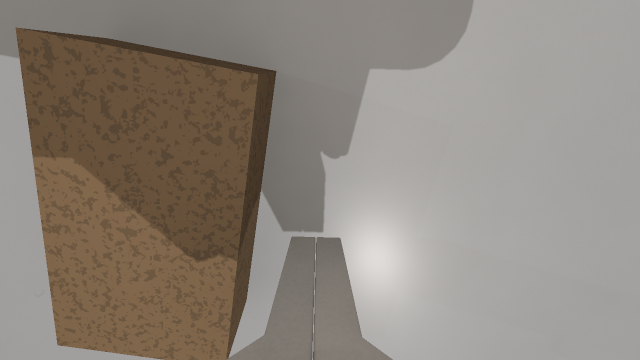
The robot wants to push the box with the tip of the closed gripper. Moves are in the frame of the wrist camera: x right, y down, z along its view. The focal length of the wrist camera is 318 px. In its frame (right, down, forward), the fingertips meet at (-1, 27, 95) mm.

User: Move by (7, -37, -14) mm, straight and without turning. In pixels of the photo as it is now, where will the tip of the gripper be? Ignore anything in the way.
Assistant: (343, 139)

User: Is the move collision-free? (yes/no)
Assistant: yes
